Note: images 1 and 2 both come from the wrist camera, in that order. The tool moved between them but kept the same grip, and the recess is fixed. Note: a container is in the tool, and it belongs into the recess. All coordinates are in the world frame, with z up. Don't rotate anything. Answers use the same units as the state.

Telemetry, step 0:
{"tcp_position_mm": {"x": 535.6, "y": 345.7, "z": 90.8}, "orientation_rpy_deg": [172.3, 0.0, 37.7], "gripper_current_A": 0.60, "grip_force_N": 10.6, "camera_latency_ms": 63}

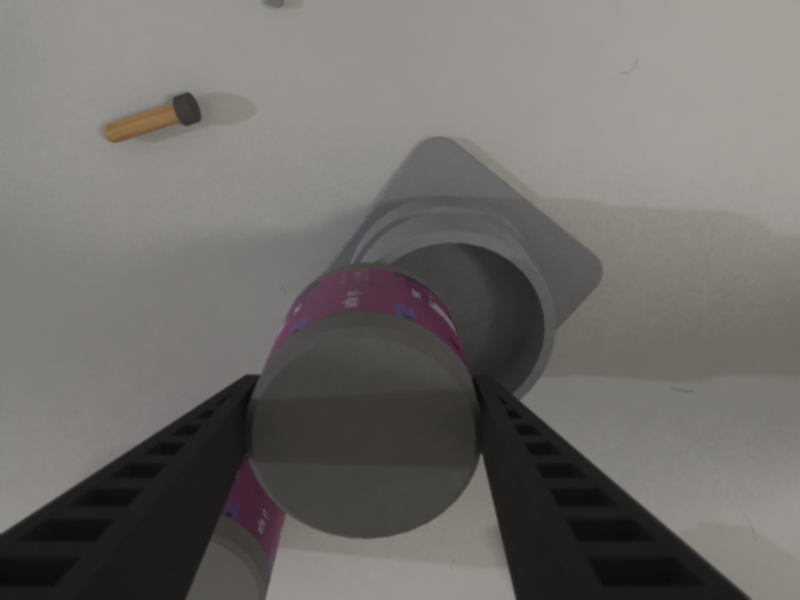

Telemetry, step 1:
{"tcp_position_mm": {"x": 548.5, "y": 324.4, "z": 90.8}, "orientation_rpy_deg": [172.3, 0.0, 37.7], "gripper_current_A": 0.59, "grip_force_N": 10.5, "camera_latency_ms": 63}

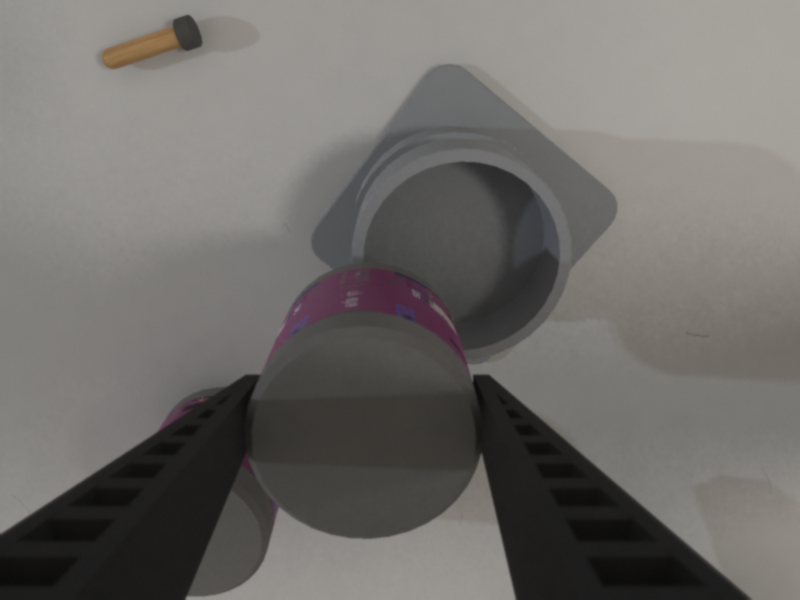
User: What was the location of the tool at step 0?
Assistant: {"x": 535.6, "y": 345.7, "z": 90.8}
